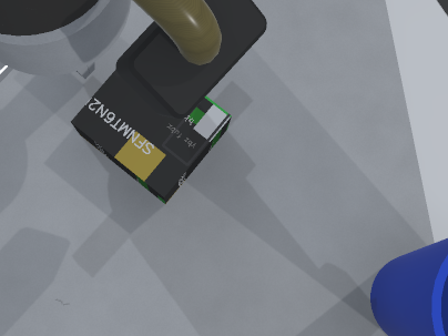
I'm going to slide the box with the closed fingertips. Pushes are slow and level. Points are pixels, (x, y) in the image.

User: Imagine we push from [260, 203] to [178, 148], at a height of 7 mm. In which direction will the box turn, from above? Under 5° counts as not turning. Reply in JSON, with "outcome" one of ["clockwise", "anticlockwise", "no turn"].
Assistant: {"outcome": "no turn"}
